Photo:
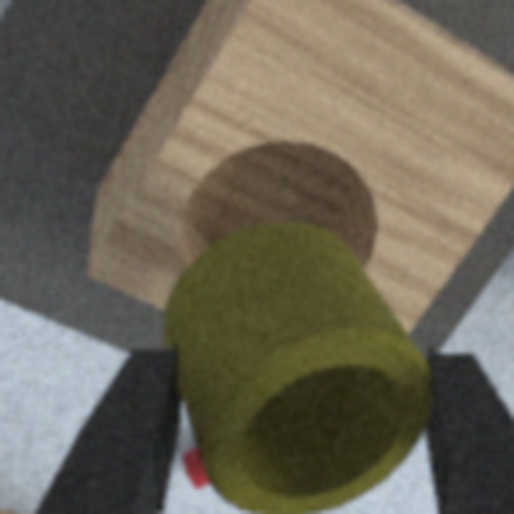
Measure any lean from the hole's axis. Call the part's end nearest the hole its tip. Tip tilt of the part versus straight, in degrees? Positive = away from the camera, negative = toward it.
-9.7°
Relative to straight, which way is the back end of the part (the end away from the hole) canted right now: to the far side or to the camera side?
Far side
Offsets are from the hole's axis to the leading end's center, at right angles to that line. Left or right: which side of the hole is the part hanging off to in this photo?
left
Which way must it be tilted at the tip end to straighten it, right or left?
right
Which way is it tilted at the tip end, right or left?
left
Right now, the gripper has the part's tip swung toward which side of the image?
Left
